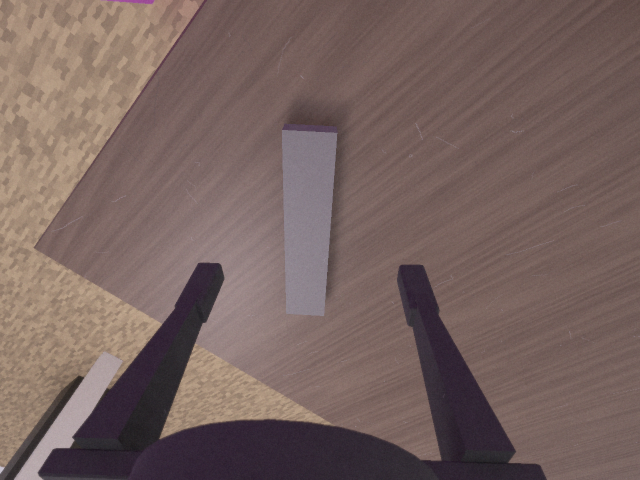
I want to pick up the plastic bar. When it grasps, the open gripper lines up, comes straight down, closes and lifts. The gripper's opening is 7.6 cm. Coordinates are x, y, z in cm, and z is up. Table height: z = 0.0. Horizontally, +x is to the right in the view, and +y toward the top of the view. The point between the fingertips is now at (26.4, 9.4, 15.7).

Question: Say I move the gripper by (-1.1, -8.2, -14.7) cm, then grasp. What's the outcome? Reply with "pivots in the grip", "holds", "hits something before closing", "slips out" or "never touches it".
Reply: holds

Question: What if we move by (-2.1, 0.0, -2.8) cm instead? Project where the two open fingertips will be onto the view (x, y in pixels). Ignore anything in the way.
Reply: (198, 234) and (346, 235)

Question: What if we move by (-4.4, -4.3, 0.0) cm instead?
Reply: (152, 332) and (298, 335)

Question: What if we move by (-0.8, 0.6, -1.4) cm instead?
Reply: (211, 242) and (375, 243)

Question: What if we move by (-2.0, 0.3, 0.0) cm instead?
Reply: (177, 265) and (352, 266)

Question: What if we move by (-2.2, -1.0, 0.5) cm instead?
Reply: (175, 293) and (345, 296)

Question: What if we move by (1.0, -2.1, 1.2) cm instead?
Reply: (245, 324) and (417, 327)

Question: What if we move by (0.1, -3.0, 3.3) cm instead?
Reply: (213, 379) and (402, 384)
